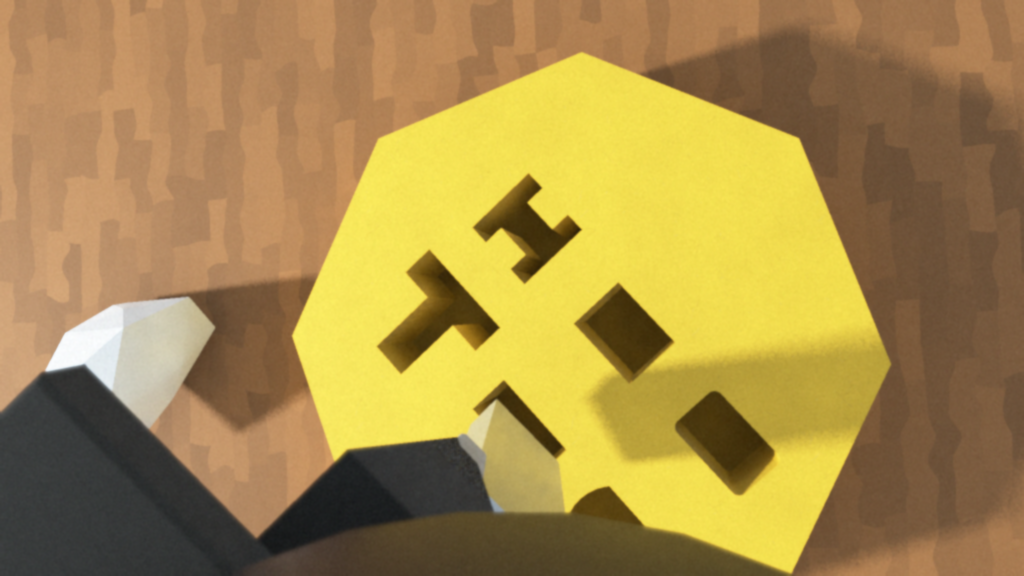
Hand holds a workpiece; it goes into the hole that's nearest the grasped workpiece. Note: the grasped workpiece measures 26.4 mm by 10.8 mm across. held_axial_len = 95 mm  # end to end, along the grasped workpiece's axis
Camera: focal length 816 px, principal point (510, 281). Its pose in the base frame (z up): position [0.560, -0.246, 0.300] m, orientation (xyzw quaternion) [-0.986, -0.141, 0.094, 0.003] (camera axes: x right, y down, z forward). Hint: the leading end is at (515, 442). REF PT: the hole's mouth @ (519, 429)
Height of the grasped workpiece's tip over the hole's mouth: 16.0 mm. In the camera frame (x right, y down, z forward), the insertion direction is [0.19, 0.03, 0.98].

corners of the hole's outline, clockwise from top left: (472, 408), (503, 379), (566, 450), (534, 479)
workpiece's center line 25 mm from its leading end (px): (512, 462)
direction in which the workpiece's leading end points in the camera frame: [0.03, -0.01, 1.00]
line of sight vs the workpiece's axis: 12 deg
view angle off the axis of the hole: 13 deg
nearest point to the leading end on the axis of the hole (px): (509, 437)
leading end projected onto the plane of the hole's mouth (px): (524, 434)
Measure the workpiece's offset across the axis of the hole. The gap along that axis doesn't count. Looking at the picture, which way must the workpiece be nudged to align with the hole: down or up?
Up
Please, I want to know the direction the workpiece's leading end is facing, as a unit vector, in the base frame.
[-0.16, 0.00, -0.99]
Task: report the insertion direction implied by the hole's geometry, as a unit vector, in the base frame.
[0.00, 0.00, -1.00]
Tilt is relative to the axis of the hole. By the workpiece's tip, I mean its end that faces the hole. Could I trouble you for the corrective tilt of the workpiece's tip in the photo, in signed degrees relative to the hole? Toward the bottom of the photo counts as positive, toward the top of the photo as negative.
+3°
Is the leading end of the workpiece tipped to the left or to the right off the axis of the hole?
left
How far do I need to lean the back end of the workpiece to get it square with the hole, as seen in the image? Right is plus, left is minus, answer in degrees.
-9°
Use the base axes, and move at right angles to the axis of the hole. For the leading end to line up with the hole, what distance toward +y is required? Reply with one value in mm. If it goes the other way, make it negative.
1.0
